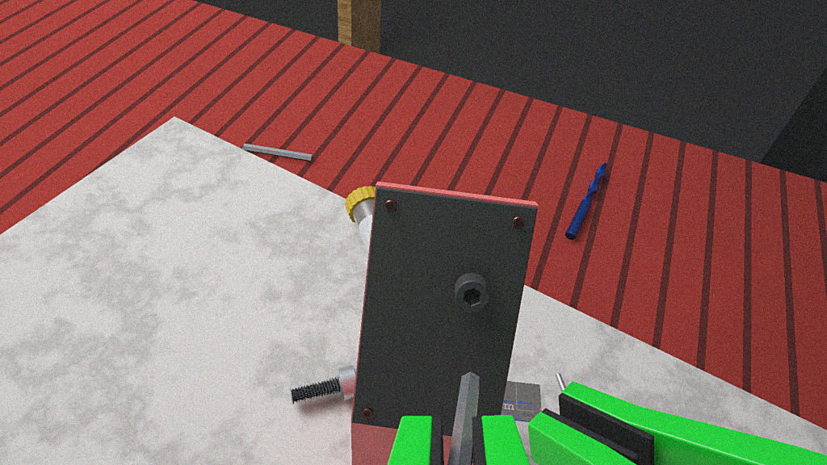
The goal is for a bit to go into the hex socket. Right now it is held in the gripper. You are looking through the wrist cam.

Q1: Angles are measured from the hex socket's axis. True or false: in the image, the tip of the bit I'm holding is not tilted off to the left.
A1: True
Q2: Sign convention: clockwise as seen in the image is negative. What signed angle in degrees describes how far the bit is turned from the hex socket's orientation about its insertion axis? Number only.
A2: 10
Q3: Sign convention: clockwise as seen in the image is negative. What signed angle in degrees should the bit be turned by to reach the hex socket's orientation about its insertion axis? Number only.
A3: -10
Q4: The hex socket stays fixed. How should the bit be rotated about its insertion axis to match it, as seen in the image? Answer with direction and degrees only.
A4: clockwise 10 degrees
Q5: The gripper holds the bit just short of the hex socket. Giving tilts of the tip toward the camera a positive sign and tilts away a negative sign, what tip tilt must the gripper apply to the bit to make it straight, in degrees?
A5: +2°
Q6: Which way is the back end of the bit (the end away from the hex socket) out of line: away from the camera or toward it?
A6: Toward it
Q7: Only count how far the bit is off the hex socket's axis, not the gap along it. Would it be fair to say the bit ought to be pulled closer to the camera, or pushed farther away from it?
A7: pulled
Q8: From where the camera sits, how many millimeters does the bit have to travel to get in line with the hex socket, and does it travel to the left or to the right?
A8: 3 mm, to the right
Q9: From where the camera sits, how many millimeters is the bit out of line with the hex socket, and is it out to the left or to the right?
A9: 3 mm, to the left
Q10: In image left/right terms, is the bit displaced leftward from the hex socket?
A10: Yes
